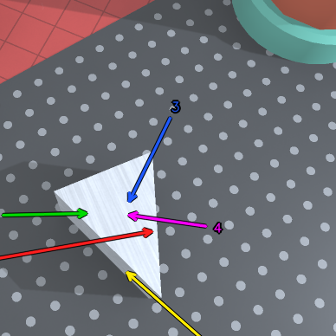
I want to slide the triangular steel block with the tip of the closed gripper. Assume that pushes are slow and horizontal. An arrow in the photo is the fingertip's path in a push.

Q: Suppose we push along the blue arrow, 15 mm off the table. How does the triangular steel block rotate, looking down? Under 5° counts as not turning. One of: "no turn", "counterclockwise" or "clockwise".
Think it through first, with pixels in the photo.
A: The push goes from [170, 118] to [129, 200].
In the photo, it goes mostly down.
The center of mass is at [119, 219].
The push's line passes through the center of mass.
Pushing down, through the center of mass, slides it with almost no turn.
Answer: no turn
